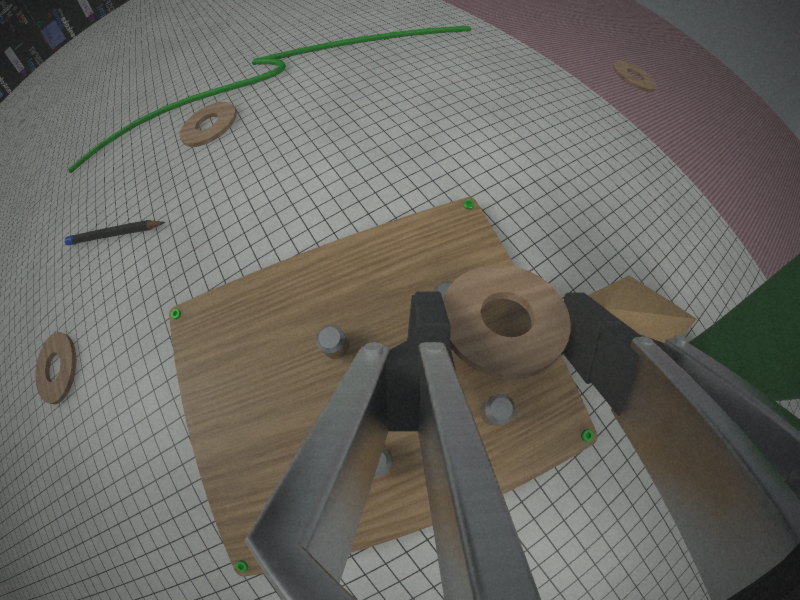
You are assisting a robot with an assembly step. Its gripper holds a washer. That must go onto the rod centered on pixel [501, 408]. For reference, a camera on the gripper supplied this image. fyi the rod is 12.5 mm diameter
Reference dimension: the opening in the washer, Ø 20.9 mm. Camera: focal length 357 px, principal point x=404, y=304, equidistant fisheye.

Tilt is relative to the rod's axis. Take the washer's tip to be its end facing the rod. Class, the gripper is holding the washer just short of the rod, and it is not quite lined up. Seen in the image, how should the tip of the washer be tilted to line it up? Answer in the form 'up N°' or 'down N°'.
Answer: up 16°

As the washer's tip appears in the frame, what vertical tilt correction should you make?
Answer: Tip tilted up

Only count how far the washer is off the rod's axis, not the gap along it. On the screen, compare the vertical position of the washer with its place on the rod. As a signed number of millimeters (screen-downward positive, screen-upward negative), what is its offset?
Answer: -32.7 mm

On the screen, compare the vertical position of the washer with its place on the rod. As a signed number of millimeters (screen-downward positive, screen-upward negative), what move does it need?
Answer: +32.7 mm

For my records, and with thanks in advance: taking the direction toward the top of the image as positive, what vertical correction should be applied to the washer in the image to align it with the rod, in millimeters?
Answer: -32.7 mm
